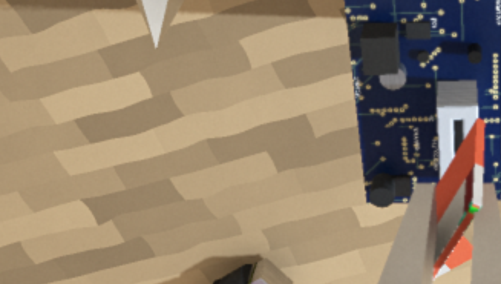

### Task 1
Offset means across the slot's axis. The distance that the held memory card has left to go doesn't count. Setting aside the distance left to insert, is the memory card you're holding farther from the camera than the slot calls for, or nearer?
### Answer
Nearer

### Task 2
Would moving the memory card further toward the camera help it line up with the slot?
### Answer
No

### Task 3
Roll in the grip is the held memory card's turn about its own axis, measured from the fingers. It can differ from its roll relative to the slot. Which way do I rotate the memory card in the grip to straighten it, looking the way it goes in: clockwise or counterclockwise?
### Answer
counterclockwise

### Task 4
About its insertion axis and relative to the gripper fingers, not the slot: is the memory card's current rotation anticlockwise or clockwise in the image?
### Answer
clockwise

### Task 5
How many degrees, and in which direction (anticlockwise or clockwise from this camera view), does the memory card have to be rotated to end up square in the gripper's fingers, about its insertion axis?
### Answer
27°, anticlockwise

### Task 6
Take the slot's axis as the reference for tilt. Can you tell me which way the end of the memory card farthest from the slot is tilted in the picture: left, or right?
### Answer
Left

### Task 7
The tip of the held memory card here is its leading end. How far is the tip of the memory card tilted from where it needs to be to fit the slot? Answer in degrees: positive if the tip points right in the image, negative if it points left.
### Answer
+3°

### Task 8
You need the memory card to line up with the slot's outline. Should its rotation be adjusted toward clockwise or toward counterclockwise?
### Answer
It should be adjusted toward counterclockwise.
